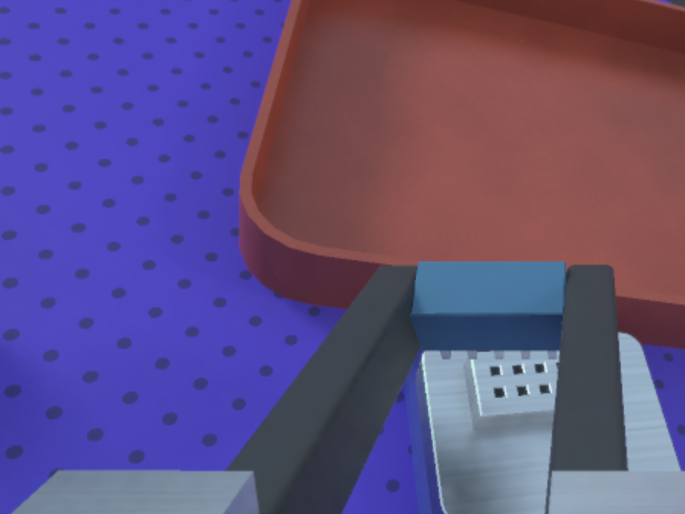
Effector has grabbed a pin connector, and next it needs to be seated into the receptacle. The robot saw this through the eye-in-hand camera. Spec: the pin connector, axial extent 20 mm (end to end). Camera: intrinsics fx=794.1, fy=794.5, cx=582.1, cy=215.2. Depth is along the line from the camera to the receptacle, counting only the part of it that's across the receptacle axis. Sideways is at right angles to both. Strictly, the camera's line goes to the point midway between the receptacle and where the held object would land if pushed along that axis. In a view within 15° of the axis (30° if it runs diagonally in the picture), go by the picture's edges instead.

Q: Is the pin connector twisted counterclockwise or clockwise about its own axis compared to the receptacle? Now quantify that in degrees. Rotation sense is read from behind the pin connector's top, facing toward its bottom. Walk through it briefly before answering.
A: Across its bottom, its midline runs from [444, 344] to [556, 344]
Matched to the receptacle, that would run from [444, 356] to [555, 332]
So it's rolled about 14° clockwise
So: Clockwise, 14 degrees
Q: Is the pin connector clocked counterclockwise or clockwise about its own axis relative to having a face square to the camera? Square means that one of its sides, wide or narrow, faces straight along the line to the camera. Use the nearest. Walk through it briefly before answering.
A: Across its bottom, its midline runs from [444, 344] to [556, 344]
Square to the camera, that would run from [444, 356] to [555, 332]
So it's rolled about 14° clockwise
So: Clockwise
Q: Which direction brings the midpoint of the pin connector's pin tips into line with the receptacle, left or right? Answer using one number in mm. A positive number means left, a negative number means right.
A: -10.9
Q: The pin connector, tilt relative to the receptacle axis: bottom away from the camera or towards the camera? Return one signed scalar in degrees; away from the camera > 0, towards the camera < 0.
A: +10
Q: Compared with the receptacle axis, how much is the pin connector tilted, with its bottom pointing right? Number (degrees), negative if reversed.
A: +16
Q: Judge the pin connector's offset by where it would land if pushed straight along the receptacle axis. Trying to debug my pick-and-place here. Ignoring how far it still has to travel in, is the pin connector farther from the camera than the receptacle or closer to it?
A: Closer
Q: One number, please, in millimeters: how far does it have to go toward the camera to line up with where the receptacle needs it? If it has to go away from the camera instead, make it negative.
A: -9.1 mm
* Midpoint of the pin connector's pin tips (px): [500, 344]
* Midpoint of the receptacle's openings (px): [542, 377]
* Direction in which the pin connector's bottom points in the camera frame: [0.01, 0.62, 0.79]
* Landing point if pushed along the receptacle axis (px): [480, 387]
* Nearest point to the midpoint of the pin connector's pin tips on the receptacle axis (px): [566, 335]
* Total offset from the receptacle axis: 14.2 mm
